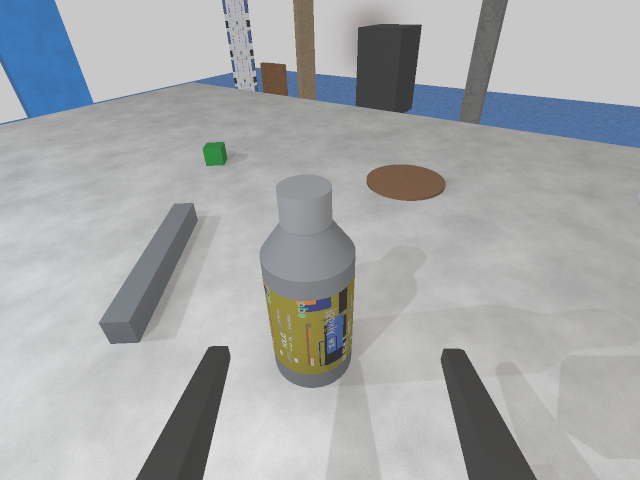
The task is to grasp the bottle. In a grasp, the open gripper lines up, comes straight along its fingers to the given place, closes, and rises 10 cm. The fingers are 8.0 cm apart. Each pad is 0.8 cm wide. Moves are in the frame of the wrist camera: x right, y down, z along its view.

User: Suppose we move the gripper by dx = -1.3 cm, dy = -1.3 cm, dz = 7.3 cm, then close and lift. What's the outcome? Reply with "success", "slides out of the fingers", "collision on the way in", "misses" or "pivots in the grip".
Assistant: success

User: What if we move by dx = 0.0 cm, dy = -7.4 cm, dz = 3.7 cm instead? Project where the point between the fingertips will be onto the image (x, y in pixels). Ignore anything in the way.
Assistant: (331, 174)

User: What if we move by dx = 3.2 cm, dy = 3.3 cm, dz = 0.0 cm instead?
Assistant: (419, 439)
